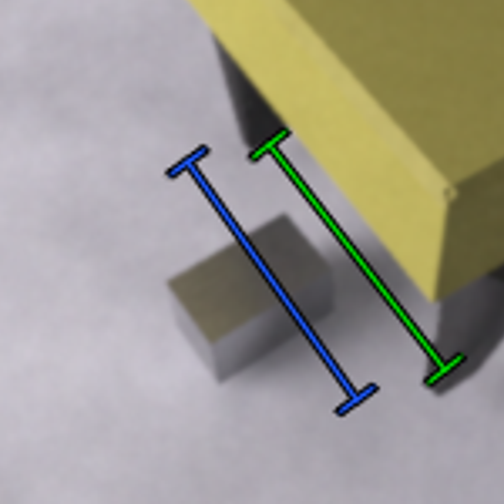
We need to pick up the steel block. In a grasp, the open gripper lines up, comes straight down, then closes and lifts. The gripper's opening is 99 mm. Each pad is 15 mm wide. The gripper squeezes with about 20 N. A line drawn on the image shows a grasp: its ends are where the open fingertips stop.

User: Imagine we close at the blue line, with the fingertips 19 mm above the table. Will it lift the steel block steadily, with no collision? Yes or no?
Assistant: Yes
